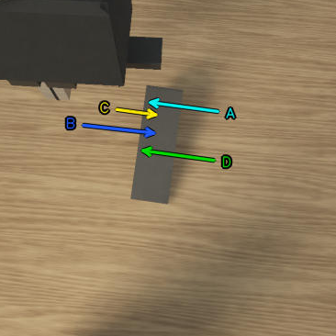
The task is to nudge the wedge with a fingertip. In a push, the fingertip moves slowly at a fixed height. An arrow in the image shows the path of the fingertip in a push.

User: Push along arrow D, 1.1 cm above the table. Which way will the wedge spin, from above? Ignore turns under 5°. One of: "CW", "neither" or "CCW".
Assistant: CW
